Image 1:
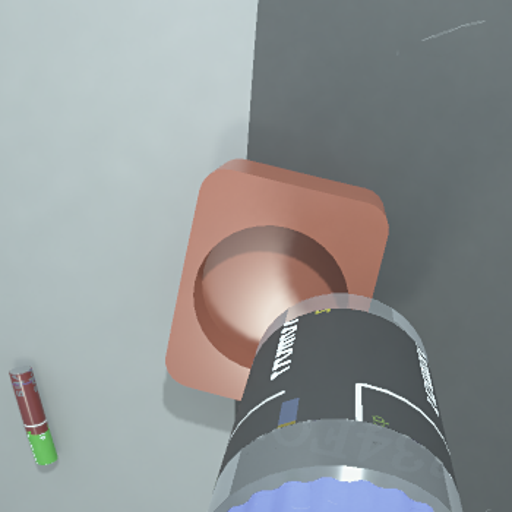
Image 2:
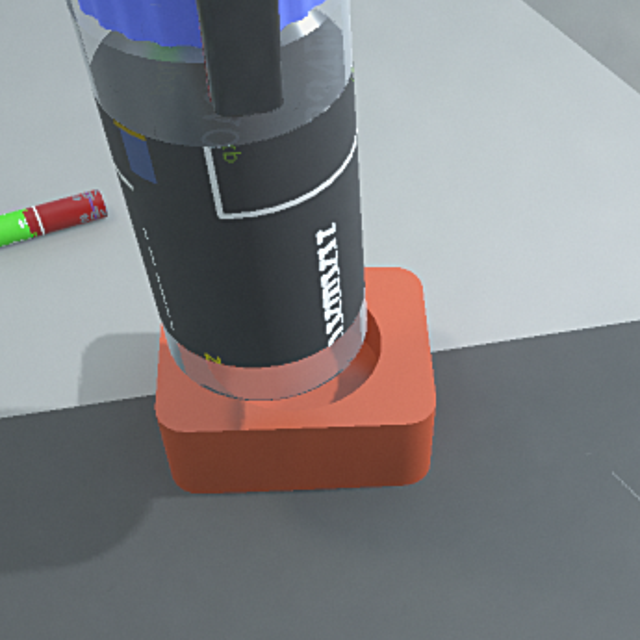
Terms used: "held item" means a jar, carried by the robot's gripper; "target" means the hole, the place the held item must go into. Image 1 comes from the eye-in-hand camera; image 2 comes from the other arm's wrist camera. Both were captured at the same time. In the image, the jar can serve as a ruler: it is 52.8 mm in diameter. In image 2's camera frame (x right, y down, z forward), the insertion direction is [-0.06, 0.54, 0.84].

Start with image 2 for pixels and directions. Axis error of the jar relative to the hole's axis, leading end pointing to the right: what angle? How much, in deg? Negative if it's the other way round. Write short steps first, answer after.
Leading end at (268, 328)
50 mm back along its center line: (241, 174)
If it were straight, that would be at (251, 172)
The difference has a component of 10.1 px to the left
At about 4.48 px/mm, that's 10.1 / 4.48 = 2.3 mm
Its back end leans asin(2.3 / 50) = 3° that way, so its leading end points to the right
Answer: 3
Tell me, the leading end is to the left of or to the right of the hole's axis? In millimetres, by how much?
left, 6.8 mm
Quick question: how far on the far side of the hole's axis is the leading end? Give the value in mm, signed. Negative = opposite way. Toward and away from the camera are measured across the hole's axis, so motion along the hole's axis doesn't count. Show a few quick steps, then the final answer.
Image 2: leading end at (268, 328), hole at (293, 342)
Image 1: leading end at (341, 370), hole at (270, 301)
Let g be the gap along the axis, d the offset away from image 2's camera, and s the offset to the right in image 2
s ≈ -6.8 mm
In image 2 it looks 3.9 mm out along the axis: 0.68 g + 0.73 d + 0.01 s = 3.9
In image 1 it looks 27.3 mm across the axis (right is positive): -0.99 d - 0.16 s = 27.3
Solving: g = 34.3 mm, d = -26.5 mm
Answer: -26.5
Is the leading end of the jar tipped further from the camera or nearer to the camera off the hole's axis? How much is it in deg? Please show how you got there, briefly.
Leading end at (268, 328)
50 mm back along its center line: (241, 174)
If it were straight, that would be at (251, 172)
The difference has a component of 0.9 px nearer to the camera
At about 2.9 px/mm, that's 0.9 / 2.9 = 0.3 mm
Its back end leans asin(0.3 / 50) = 0° that way
Answer: 0 degrees
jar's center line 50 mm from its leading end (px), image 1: (338, 456)
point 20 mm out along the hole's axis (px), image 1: (263, 319)
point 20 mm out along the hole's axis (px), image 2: (289, 294)
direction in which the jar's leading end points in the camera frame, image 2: [-0.01, 0.53, 0.85]
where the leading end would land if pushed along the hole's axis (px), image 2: (276, 410)
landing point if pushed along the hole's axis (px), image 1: (342, 333)
